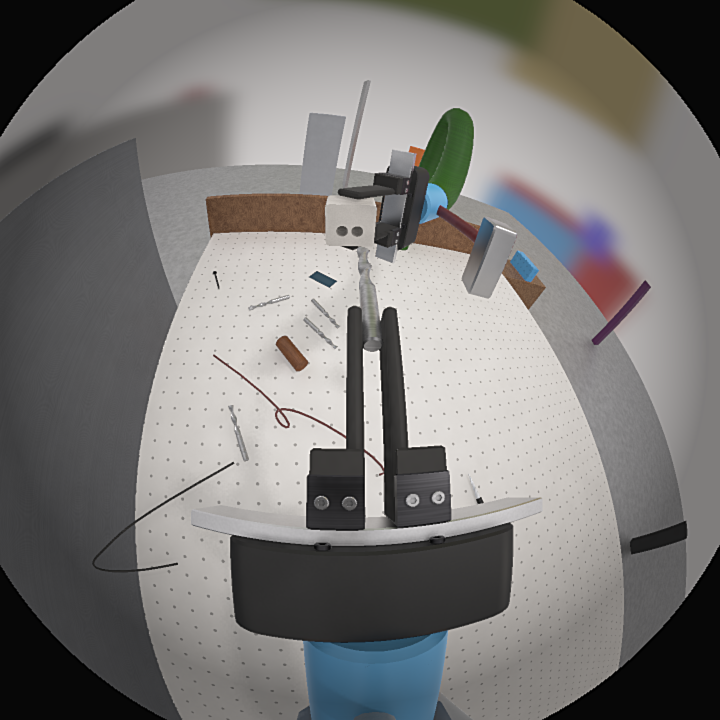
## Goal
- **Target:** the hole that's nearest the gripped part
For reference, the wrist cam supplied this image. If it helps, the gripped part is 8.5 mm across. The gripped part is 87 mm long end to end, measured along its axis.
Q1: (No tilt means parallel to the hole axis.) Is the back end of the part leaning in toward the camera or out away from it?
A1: toward

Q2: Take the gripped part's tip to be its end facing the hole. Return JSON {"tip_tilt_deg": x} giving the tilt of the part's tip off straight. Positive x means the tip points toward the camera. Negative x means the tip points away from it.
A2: {"tip_tilt_deg": -3}

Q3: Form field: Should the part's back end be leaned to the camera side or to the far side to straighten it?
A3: The back end should be leaned 3° to the far side.

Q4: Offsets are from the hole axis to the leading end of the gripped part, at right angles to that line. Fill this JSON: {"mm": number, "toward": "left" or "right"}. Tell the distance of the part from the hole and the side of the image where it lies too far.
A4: {"mm": 3, "toward": "right"}
